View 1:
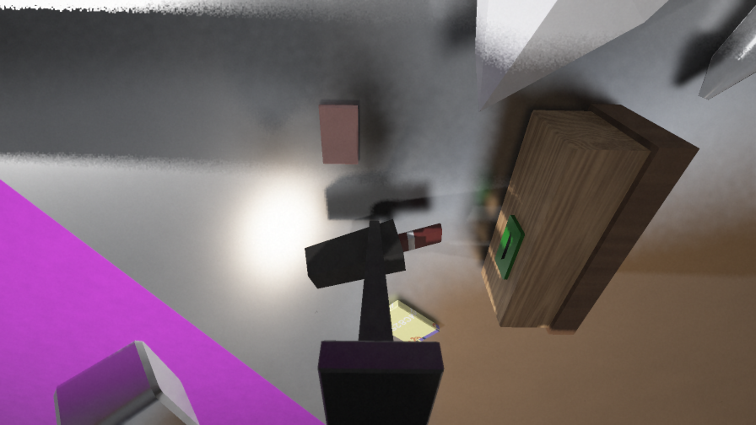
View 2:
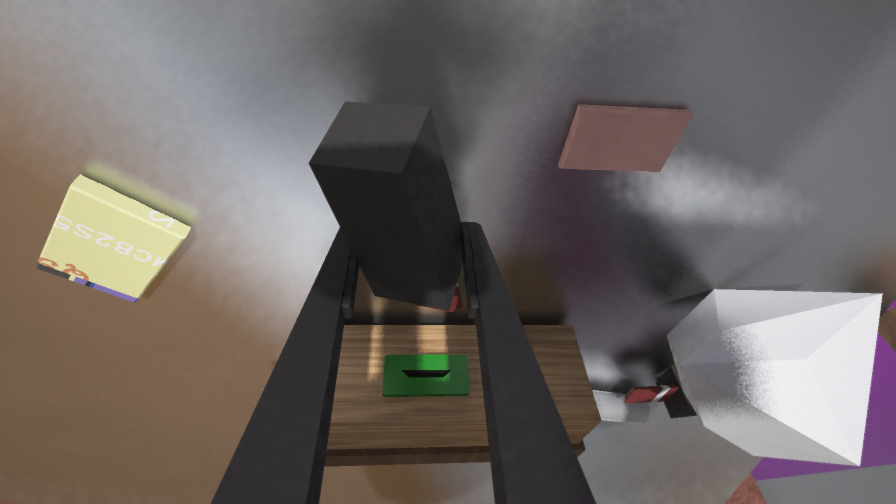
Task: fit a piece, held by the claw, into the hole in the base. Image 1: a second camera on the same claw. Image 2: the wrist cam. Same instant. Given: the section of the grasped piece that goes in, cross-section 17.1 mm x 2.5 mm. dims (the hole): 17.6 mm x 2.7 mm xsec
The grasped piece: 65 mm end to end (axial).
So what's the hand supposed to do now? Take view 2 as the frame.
Swing the piece's back end 11° right and 11° away from the camera, pivoting on its tip. Roll it 18° counterclockwise, as seen from its back end. Move the piece 0.7 mm left and 7.7 mm toward the camera. Then guide it straight in.

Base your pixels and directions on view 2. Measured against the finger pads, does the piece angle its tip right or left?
Right

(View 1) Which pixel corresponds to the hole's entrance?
[506, 247]

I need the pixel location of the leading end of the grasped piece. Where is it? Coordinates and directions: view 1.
[441, 234]

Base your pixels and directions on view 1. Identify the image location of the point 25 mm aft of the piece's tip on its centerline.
[391, 247]

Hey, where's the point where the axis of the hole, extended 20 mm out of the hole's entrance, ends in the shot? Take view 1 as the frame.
[464, 247]

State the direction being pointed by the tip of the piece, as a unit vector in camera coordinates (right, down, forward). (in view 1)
[0.97, -0.26, 0.02]

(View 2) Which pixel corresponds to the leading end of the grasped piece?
[434, 305]

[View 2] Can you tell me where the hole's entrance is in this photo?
[426, 373]

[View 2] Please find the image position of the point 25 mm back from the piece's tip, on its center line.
[419, 262]

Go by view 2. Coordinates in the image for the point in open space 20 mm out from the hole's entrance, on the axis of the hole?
[428, 344]

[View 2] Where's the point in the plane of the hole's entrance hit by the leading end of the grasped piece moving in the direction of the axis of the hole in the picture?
[430, 353]

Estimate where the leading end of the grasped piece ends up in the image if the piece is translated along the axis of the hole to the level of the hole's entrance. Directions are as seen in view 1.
[502, 235]
